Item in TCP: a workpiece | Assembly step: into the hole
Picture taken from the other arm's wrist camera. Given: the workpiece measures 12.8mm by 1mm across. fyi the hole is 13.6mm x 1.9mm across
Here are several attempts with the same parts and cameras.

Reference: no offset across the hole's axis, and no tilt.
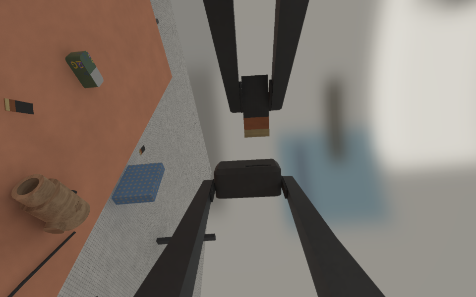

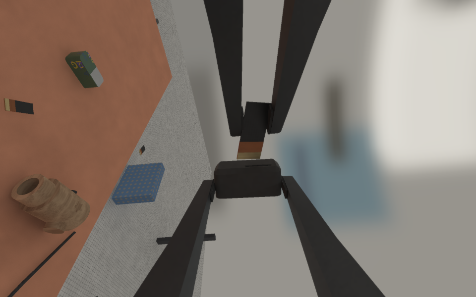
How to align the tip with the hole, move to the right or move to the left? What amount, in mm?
Right, 4.9 mm
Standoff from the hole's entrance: 4.5 mm

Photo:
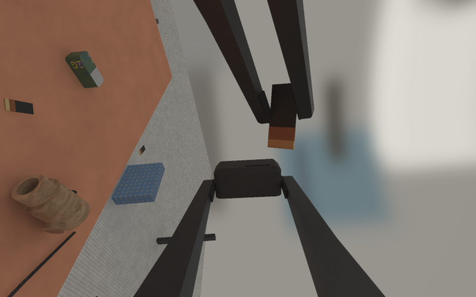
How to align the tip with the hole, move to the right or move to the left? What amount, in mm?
Left, 11.2 mm
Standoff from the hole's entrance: 11.5 mm

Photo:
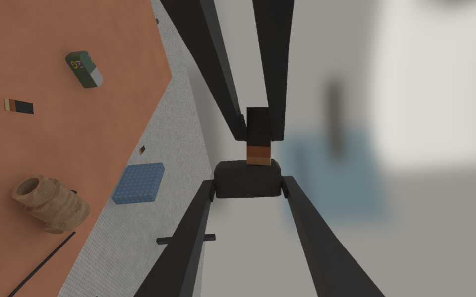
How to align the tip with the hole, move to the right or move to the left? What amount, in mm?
Left, 0.2 mm
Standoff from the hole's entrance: 0.4 mm

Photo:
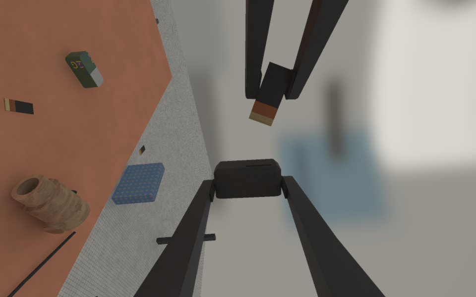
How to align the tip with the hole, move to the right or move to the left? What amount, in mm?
Left, 1.8 mm
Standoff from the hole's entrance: 21.9 mm

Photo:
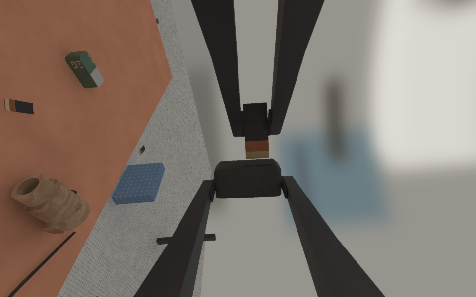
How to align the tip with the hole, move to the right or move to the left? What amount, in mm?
Right, 0.2 mm
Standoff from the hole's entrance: 2.1 mm

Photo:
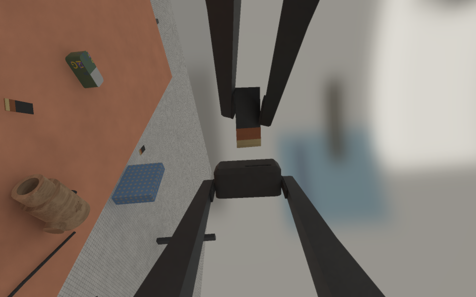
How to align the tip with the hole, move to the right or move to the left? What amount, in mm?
Right, 4.3 mm
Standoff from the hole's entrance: 10.3 mm

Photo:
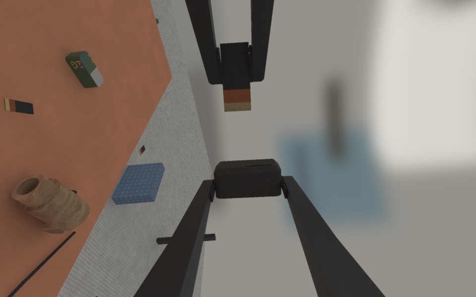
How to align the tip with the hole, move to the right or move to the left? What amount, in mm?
Right, 8.8 mm
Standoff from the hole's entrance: 29.6 mm
